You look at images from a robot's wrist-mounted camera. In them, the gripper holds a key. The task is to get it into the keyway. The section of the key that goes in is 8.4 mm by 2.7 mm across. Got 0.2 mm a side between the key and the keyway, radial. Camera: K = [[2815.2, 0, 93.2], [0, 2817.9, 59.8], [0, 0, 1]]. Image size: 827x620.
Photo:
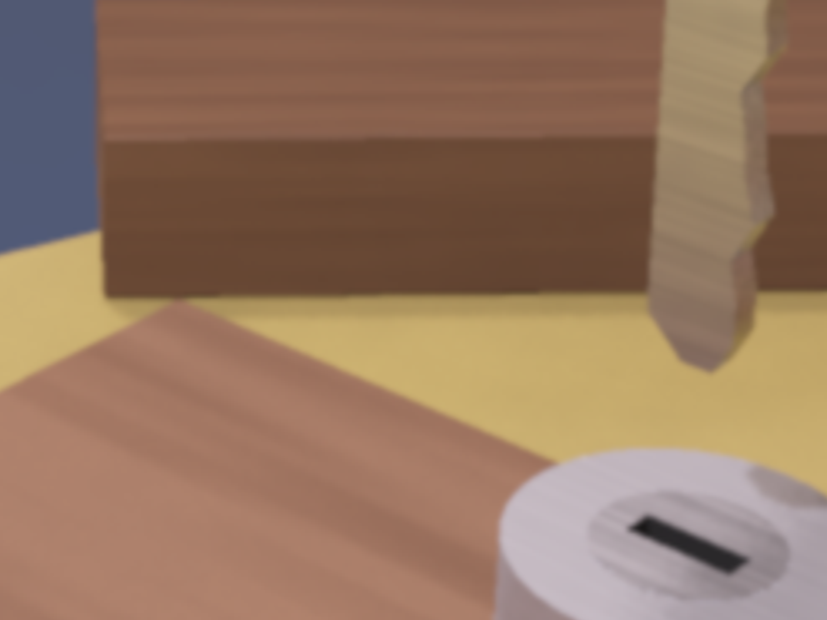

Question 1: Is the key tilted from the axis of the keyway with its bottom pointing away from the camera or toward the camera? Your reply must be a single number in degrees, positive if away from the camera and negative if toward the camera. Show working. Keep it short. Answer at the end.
If it were straight, the key would be seen about 62° from end-on
It's seen about 60° from end-on
Its back end leans 62 - 60 = 2° toward the camera, so its bottom points away from the camera
Answer: +2

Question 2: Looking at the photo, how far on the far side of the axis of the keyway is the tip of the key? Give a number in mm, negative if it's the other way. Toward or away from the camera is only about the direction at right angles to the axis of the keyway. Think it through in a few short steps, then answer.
Bottom at (706, 360), keyway at (687, 544)
Gap along the axis ≈ 14.3 mm
Pushed straight in, it lands at (689, 533)
Its miss has a component of 11.3 px away from the camera
Scale that way ≈ 7.36 px/mm
Offset = 11.3 / 7.36 = 1.5 mm
Answer: +1.5

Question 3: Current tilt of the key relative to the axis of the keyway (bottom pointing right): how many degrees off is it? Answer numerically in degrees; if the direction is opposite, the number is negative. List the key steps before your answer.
Bottom at (706, 360)
20 mm back along its center line: (724, 104)
If it were straight, that would be at (730, 100)
The difference has a component of 5.8 px left
At about 15.13 px/mm, that's 5.8 / 15.13 = 0.4 mm
Its back end leans asin(0.4 / 20) = 1° that way, so its bottom points right
Answer: +1

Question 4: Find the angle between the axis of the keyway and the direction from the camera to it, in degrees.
58°

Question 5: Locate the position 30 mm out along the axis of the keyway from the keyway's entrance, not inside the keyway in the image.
(723, 167)

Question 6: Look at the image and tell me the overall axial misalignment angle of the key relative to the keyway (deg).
2°
